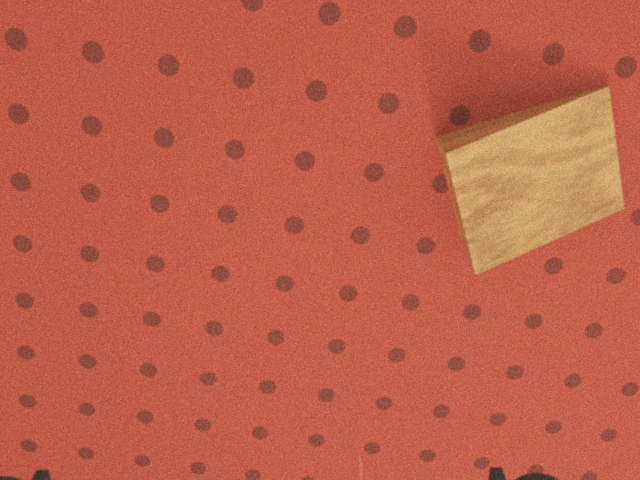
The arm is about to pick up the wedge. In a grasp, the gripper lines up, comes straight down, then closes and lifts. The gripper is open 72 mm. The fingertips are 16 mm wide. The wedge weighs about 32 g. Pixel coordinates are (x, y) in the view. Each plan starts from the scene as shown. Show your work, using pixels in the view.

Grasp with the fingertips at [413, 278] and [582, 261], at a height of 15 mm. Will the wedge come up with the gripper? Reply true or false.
Way in: clear.
The fingers overlap it by 10 mm from their tips.
They meet a corner or a slope.
That's too steep for friction to hold.
Answer: false

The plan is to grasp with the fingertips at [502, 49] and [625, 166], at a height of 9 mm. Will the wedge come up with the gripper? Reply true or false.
Way in: clear.
The fingers overlap it by 3 mm from their tips.
They meet a corner or a slope.
That's too steep for friction to hold.
Answer: false
